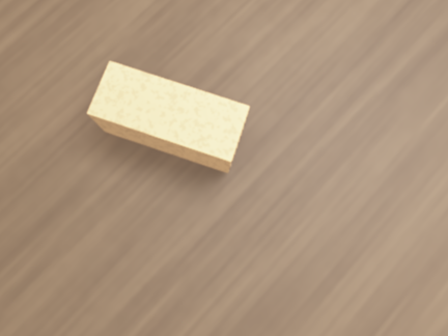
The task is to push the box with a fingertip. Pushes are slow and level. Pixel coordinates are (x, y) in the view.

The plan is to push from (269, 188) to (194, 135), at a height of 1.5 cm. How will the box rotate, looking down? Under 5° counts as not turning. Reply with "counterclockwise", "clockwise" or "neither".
neither
